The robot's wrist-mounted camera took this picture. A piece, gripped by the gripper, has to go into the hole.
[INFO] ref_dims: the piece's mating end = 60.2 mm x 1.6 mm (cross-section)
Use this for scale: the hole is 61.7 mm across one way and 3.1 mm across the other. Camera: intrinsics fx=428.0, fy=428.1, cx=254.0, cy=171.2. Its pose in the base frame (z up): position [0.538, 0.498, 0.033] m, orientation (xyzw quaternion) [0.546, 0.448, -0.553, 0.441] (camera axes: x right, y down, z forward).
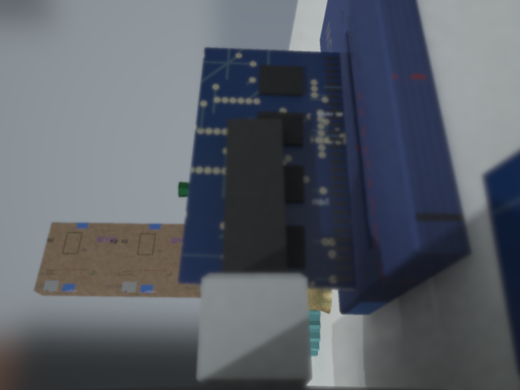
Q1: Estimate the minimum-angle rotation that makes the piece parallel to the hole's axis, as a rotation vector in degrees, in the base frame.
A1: [0, 1, 0]
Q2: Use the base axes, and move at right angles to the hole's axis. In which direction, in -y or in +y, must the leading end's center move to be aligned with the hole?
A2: -y
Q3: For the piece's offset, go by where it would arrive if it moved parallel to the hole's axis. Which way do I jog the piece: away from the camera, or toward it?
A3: away
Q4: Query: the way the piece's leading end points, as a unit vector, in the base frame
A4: [0.03, 0.00, -1.00]
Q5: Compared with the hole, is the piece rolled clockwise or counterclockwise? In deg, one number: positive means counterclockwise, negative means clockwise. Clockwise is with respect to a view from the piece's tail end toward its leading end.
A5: 0.0
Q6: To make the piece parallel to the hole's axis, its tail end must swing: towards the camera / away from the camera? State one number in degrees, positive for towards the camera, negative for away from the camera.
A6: 0.2
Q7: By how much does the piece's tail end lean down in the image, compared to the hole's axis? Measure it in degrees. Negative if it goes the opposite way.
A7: -1.5
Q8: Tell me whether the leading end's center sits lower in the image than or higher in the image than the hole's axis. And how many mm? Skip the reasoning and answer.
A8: lower, 8 mm
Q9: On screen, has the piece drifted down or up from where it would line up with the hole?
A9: Down
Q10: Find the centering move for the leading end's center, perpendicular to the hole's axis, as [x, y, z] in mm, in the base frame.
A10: [-8.9, -3.5, 0.0]
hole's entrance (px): [356, 124]
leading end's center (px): [346, 156]
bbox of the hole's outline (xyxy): [344, 24, 371, 250]
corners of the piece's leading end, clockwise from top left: [340, 55], [355, 283], [354, 285], [338, 59]
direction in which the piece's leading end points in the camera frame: [1.00, 0.04, 0.00]
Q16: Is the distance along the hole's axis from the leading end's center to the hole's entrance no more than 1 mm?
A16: no
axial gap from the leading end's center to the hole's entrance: 3 mm
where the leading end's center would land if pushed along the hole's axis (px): [361, 156]
